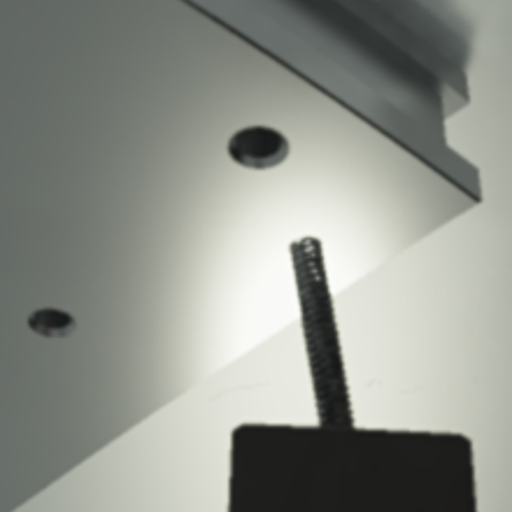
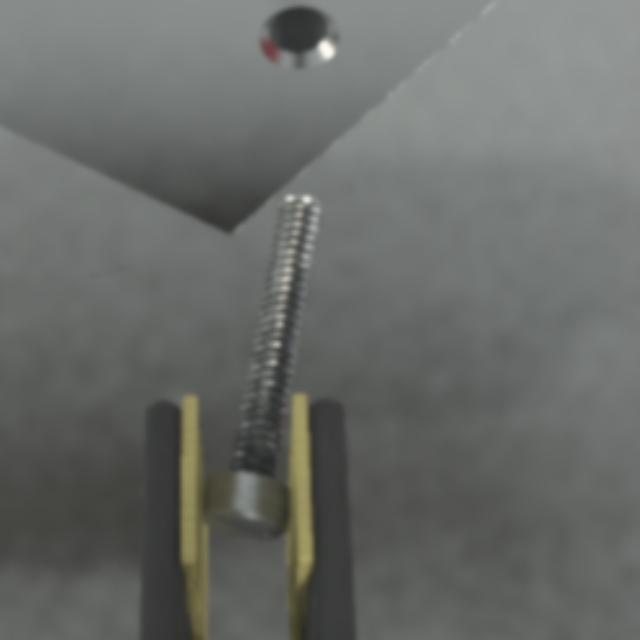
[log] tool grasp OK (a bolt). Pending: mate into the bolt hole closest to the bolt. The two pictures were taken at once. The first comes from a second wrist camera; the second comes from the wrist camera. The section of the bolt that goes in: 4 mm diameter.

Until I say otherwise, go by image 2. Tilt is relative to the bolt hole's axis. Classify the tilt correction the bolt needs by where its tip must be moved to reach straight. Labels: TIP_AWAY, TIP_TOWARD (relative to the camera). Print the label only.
TIP_AWAY
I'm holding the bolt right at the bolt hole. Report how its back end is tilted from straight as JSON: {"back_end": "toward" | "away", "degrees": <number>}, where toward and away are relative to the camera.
{"back_end": "away", "degrees": 10}
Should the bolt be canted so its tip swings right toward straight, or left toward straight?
Left
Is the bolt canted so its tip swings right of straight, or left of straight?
Right
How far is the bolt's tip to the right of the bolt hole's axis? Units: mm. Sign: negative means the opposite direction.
-0.3
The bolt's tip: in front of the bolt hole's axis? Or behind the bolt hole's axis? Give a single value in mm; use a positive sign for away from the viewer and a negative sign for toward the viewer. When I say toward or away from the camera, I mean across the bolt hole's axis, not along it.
5.5
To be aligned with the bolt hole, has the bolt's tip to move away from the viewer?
No
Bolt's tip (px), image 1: [304, 243]
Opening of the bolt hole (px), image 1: [258, 148]
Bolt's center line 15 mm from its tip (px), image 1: [327, 370]
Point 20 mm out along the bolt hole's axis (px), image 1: [251, 282]
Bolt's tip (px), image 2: [302, 205]
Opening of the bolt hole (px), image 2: [298, 38]
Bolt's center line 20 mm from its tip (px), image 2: [263, 413]
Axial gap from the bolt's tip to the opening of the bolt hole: 14.3 mm
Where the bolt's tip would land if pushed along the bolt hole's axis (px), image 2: [297, 84]
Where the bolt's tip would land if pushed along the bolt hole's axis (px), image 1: [306, 150]
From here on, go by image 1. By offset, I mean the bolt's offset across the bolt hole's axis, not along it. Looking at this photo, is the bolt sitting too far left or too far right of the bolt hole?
It's sitting too far right.
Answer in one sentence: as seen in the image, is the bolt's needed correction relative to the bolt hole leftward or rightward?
Its needed correction is leftward.
